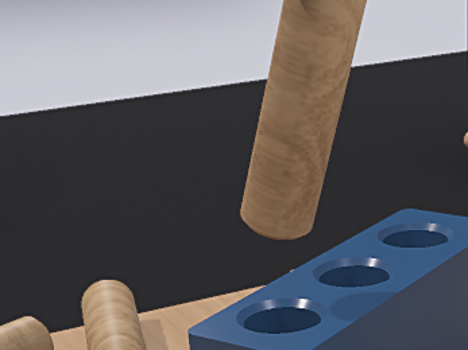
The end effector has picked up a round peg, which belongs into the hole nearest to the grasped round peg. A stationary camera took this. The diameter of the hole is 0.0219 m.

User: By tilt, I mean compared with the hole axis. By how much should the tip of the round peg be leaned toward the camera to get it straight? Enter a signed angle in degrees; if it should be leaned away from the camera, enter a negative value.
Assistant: 11.8°
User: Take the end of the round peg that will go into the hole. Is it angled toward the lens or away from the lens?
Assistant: Away from the lens
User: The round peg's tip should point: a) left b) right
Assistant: b
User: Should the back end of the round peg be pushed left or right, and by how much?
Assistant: Left, 14.5°
